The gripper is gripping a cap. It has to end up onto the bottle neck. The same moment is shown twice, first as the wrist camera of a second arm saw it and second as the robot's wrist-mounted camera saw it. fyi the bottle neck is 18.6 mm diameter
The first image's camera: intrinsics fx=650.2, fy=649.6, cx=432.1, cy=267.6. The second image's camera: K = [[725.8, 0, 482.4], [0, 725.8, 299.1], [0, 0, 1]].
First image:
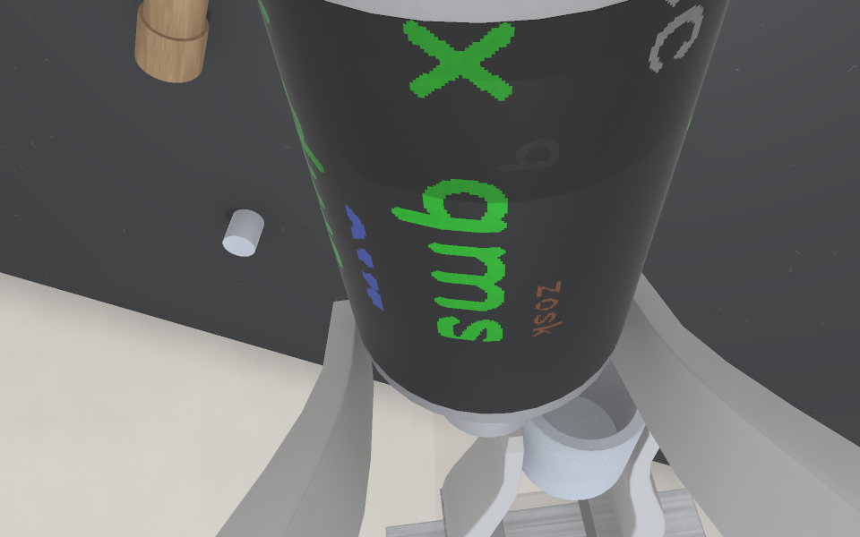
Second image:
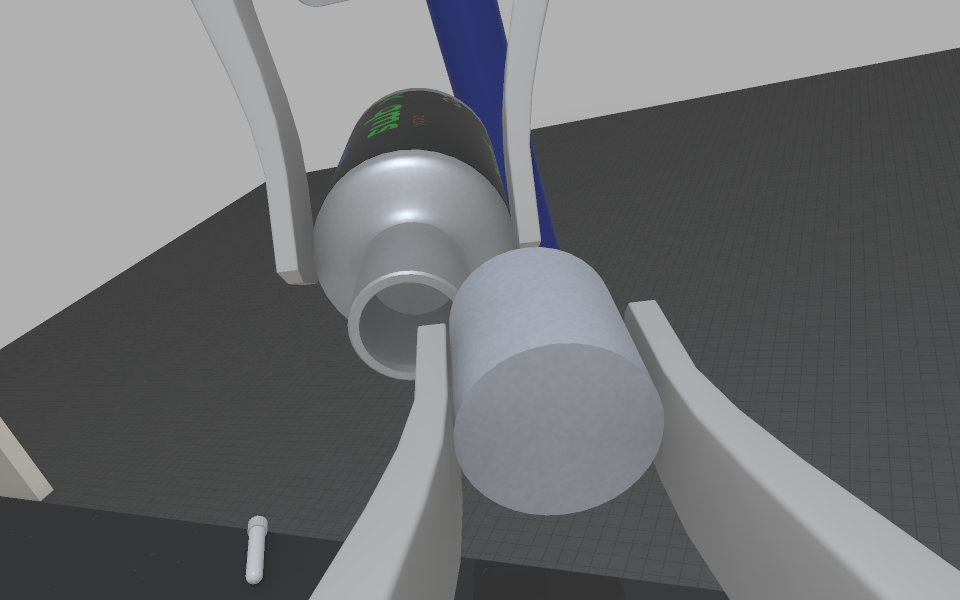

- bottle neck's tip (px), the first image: [487, 387]
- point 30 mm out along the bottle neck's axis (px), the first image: [487, 450]

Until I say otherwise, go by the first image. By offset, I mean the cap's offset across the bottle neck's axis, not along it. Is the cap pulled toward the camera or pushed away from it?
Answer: pushed

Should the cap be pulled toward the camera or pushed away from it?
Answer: pulled
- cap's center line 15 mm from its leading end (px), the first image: [575, 422]
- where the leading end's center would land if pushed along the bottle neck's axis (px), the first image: [587, 379]
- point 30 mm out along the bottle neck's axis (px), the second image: [402, 460]
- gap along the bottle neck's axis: 3.7 mm
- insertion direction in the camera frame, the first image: [-0.07, -0.59, -0.80]
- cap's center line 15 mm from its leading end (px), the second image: [545, 379]
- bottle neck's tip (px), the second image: [410, 328]
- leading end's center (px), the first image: [584, 389]
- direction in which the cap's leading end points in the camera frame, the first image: [-0.07, -0.59, -0.80]
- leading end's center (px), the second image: [531, 322]
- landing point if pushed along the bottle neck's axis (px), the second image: [528, 310]

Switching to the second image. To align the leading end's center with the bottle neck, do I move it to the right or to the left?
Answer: left

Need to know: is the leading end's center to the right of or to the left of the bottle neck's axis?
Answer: right
